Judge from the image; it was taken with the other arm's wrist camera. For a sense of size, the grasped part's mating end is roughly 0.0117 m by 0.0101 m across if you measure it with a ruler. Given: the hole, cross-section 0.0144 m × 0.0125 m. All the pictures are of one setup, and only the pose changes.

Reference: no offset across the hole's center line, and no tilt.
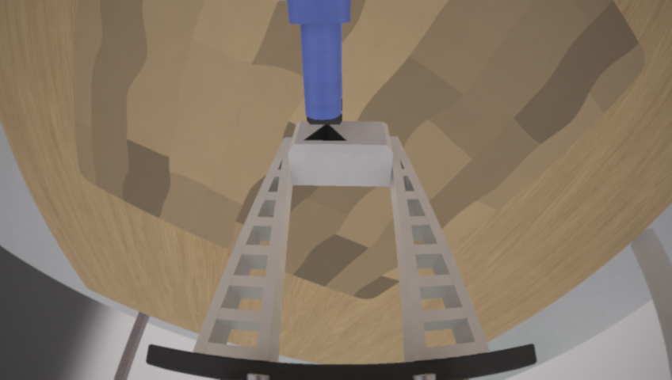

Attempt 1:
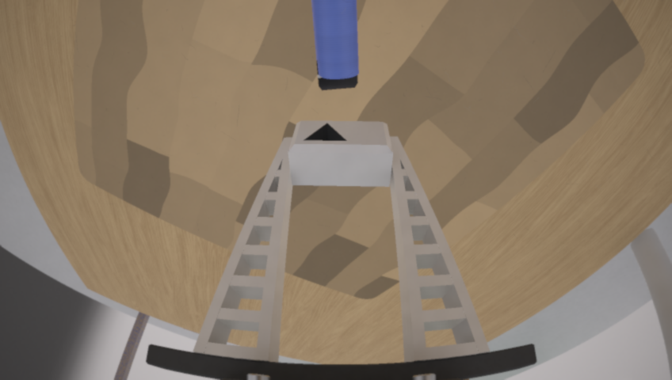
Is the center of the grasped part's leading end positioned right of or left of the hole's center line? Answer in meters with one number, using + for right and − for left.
0.0041

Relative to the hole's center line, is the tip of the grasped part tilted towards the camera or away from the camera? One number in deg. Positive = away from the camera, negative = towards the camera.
-0.1

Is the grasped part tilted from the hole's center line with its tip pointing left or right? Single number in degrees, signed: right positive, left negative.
2.5

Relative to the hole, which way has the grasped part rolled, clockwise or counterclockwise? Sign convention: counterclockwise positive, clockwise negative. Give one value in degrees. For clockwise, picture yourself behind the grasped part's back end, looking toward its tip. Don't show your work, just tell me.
7.8

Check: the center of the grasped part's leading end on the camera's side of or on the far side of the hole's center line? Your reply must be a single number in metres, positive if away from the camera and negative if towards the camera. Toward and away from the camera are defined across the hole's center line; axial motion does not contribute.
-0.0042
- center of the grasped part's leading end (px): (337, 85)
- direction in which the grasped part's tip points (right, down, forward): [0.06, 0.78, 0.62]

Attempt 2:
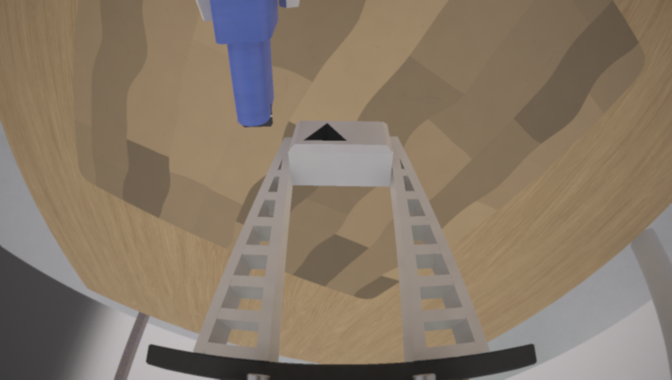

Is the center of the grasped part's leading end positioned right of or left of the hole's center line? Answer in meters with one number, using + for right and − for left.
-0.0236

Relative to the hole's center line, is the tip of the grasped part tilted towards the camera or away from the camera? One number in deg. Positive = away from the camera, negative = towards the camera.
5.6

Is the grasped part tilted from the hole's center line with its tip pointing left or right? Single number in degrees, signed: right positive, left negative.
-2.1

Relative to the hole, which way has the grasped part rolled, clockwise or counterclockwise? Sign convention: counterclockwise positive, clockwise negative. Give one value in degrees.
5.9

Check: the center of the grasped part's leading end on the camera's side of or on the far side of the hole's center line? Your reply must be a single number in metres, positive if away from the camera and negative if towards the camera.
0.0099
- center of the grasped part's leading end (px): (258, 122)
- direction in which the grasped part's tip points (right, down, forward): [-0.03, 0.72, 0.69]
